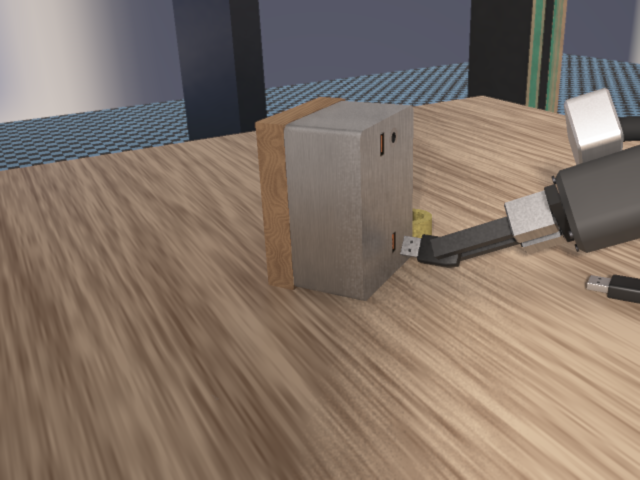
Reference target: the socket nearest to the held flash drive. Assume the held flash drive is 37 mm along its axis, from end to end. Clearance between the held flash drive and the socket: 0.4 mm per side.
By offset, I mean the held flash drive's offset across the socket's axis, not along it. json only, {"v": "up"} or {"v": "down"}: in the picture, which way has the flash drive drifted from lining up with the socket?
{"v": "down"}

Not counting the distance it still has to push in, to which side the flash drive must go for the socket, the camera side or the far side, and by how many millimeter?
To the far side, 3 mm.

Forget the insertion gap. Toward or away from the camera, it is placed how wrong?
Too much toward the camera

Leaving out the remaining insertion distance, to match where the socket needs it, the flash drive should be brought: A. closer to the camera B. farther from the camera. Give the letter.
B

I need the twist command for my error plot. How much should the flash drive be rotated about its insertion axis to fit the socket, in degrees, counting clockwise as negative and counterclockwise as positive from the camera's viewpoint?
34°

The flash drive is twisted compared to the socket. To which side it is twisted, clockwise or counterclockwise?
Clockwise

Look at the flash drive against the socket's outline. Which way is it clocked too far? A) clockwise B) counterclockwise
A
